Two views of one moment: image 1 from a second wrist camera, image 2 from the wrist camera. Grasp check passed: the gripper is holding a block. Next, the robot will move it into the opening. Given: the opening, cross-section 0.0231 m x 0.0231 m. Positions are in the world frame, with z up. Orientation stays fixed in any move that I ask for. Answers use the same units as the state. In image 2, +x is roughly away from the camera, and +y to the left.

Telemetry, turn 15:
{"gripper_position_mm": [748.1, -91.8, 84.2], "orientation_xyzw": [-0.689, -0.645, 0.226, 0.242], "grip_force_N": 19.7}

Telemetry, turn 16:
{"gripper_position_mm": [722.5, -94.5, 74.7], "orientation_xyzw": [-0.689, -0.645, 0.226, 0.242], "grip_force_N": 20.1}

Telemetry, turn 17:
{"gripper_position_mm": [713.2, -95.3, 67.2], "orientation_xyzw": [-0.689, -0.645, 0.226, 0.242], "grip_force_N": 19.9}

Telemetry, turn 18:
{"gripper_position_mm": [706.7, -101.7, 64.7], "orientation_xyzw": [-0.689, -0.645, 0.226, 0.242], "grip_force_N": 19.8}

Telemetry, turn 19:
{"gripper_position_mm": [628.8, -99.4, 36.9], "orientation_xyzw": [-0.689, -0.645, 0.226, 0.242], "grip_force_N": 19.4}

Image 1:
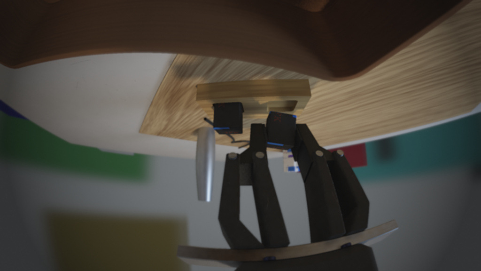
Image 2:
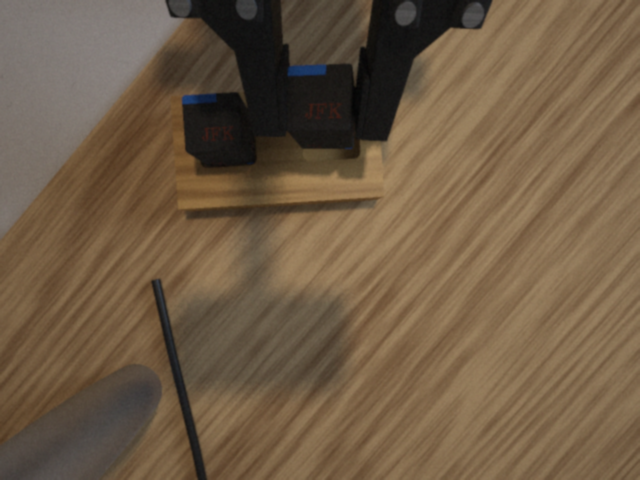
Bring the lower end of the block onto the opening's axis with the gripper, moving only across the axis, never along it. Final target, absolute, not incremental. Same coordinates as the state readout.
[628.1, -100.9, 36.9]
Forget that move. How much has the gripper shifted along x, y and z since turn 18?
[-77.9, 2.3, -27.8]
